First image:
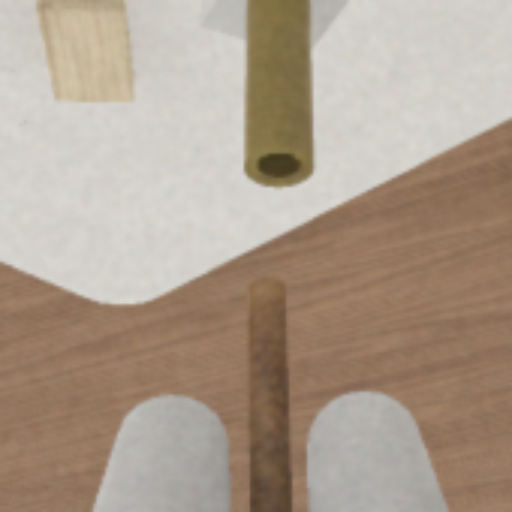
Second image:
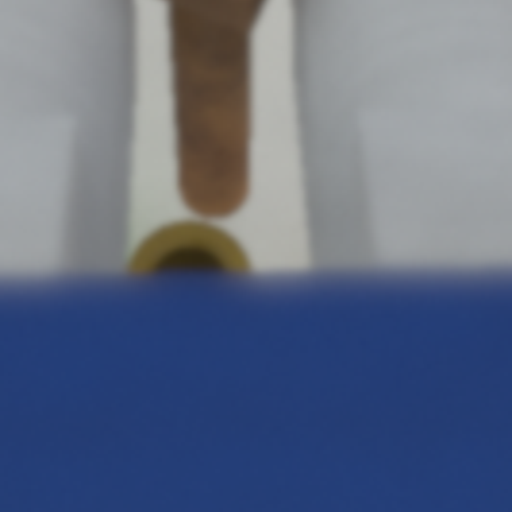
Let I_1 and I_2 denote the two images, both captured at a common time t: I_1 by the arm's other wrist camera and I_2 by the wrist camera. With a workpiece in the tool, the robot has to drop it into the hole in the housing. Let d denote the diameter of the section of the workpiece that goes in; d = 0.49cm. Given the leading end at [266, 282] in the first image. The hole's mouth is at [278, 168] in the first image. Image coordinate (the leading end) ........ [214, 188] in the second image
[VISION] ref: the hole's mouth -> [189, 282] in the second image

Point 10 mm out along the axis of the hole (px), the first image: [279, 232]
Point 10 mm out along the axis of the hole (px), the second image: [190, 234]
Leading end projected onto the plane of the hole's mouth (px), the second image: [211, 274]
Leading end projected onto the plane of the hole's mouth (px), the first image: [267, 170]

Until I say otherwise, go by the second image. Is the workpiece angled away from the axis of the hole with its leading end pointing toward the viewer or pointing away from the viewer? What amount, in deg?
Away, 2°

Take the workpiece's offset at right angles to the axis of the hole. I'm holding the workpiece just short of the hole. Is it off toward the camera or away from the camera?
It's off away from the camera.

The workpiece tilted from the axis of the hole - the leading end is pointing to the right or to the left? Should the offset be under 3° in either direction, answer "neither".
neither

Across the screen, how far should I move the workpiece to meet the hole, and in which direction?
1.6 mm to the left

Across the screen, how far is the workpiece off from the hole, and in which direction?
1.6 mm to the right
